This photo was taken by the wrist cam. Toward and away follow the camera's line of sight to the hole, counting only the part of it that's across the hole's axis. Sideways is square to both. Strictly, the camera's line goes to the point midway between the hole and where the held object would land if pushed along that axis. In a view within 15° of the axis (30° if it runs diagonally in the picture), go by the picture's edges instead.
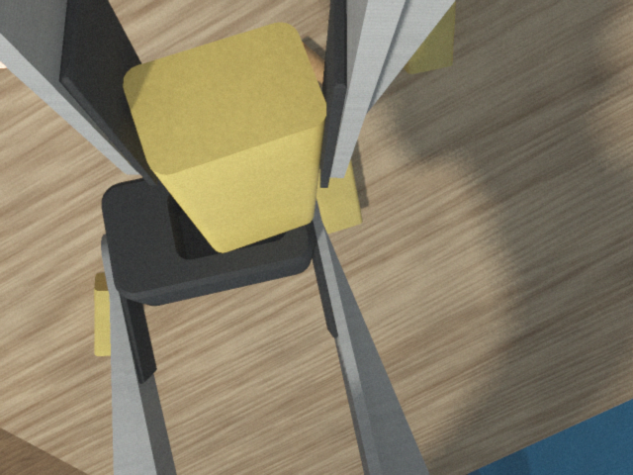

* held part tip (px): (255, 206)
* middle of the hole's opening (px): (227, 214)
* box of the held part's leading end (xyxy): [193, 158, 317, 255]
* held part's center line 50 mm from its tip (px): (232, 123)
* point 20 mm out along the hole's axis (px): (215, 191)
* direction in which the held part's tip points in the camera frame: [-0.03, 0.20, 0.98]
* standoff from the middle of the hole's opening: 0 mm
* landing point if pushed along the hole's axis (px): (255, 206)
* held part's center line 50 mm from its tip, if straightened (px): (232, 123)
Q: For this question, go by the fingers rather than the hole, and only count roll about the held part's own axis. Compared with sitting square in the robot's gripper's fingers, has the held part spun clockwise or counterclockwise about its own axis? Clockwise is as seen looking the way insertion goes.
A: counterclockwise
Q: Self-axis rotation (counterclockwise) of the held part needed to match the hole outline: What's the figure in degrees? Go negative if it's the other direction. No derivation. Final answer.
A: -7
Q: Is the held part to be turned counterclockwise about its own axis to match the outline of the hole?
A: no
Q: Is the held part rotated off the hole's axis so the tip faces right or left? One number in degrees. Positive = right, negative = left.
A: 0
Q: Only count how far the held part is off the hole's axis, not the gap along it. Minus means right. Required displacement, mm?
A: 7 mm
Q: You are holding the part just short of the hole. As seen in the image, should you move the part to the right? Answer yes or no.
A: No
